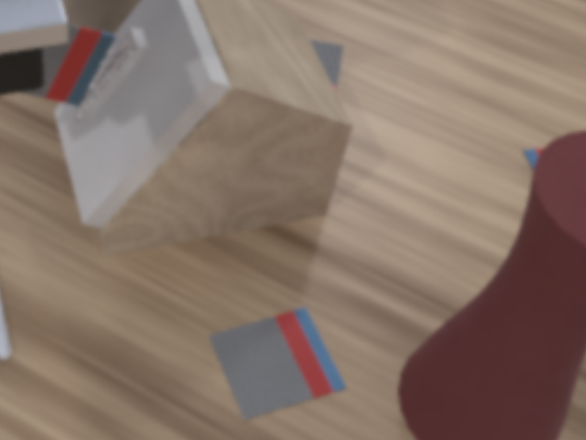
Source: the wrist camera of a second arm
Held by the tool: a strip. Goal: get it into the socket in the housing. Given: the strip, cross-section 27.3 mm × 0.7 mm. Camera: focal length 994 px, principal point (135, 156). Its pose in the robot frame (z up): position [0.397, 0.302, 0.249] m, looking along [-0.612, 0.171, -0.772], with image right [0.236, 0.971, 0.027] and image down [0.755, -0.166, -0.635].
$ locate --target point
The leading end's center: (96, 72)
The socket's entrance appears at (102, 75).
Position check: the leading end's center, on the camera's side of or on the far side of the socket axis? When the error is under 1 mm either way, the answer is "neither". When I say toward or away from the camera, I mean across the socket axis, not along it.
camera's side

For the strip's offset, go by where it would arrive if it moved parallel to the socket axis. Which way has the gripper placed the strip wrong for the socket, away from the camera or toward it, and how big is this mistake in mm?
Toward the camera, 19 mm.

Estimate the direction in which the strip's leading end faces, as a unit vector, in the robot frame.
[0.13, 0.92, -0.38]

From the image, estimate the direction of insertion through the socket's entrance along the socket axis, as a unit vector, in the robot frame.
[0.00, 0.84, -0.55]

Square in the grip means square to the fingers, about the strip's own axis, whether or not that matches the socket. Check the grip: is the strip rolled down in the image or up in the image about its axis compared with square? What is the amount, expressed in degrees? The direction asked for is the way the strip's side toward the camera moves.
2° down

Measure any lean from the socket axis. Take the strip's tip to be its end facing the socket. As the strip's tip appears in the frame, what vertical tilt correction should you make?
Tip tilted down

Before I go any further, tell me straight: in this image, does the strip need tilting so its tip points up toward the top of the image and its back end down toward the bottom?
No

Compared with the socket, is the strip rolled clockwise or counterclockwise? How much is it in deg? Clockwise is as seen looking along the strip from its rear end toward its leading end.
3° clockwise

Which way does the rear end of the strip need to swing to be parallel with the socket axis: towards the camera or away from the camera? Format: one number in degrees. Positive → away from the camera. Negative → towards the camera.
-13

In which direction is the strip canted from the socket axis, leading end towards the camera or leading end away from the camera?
towards

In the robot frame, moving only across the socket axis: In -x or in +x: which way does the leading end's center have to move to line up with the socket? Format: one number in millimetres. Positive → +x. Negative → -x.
-15

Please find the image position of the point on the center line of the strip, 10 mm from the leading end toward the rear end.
(61, 63)

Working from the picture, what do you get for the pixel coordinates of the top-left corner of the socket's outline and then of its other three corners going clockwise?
(127, 41), (128, 44), (78, 107), (77, 104)

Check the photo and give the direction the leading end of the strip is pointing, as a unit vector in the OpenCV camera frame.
[0.91, 0.19, 0.36]

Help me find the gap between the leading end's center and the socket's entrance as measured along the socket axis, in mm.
13

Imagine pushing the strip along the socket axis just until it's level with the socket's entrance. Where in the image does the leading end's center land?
(136, 84)

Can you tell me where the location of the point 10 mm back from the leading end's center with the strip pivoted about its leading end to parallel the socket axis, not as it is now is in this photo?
(65, 62)

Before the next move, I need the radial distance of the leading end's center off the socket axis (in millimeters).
19
